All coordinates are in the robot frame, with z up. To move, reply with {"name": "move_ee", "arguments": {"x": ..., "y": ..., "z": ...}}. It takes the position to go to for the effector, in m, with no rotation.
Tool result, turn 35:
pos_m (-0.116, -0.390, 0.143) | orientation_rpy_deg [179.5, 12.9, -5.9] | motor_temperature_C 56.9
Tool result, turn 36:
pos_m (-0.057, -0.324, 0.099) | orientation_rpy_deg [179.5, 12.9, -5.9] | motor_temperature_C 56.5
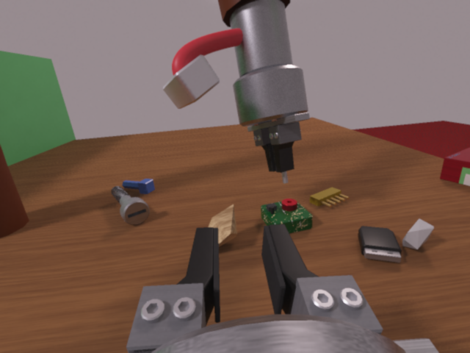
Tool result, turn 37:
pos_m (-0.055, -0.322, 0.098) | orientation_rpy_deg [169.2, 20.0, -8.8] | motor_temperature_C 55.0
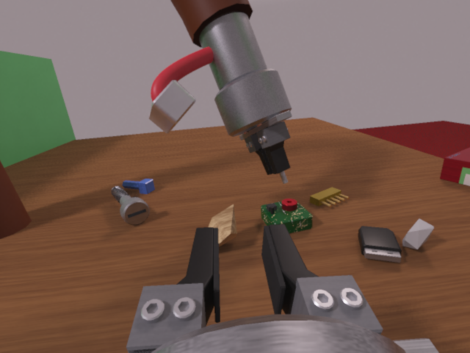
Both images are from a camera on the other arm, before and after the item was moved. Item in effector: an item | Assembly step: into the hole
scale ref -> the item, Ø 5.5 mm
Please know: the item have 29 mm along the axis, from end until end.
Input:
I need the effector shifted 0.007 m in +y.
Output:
{"name": "move_ee", "arguments": {"x": -0.055, "y": -0.315, "z": 0.098}}

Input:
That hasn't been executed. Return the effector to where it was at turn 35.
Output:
{"name": "move_ee", "arguments": {"x": -0.116, "y": -0.390, "z": 0.143}}

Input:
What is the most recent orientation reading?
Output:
[169.2, 20.0, -8.8]
